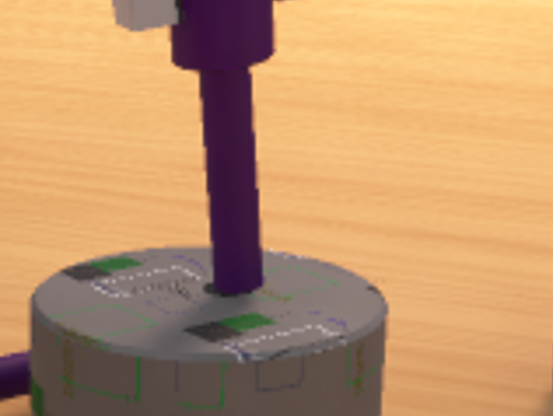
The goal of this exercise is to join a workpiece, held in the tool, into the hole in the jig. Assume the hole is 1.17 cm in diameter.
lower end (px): (238, 284)
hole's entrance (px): (228, 288)
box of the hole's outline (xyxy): [202, 280, 254, 296]
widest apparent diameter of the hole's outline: 52 px
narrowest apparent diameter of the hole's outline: 16 px
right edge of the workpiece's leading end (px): (263, 282)
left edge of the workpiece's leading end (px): (214, 285)
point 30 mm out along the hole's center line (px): (232, 158)
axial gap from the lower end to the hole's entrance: 2.7 mm
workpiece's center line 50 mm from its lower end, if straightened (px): (246, 60)
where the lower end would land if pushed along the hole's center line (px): (238, 295)

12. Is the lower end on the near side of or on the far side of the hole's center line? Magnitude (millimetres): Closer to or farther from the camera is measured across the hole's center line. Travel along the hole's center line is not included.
Unclear from this view: somewhere between 14.0 mm to the near side and 3.0 mm to the near side. A closer look or another angle would help.
